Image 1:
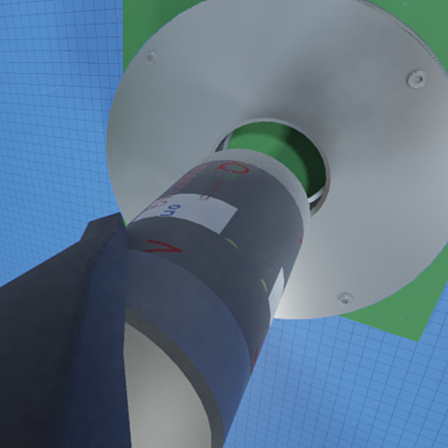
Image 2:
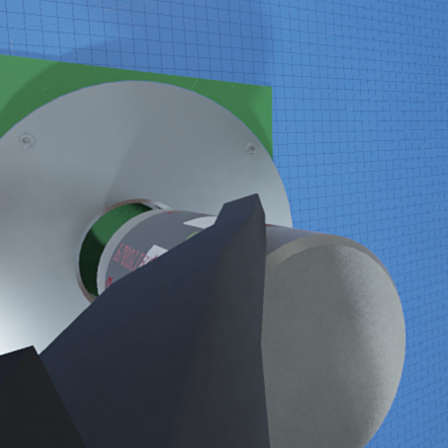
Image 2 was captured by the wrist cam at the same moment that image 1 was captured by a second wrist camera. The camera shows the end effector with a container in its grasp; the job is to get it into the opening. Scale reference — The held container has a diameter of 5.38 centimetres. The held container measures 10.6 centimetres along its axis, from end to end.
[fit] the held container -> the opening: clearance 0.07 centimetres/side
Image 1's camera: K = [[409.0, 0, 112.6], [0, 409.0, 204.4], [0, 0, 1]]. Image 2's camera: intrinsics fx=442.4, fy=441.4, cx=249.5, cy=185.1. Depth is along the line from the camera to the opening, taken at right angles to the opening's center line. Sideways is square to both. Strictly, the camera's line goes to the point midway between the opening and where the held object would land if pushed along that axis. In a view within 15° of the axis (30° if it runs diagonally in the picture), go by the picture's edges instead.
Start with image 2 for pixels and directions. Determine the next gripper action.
It's lined up and straight, so guide it straight in.
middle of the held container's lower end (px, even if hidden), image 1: (242, 207)
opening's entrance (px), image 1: (263, 177)
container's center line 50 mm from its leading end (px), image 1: (198, 268)
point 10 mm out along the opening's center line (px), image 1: (258, 184)
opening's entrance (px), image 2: (138, 258)
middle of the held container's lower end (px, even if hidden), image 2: (162, 272)
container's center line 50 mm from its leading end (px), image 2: (213, 299)
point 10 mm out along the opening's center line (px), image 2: (144, 261)
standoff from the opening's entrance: 37 mm
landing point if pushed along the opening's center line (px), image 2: (138, 258)
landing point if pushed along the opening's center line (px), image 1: (263, 177)
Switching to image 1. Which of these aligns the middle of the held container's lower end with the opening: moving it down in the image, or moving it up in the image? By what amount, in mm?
0 mm
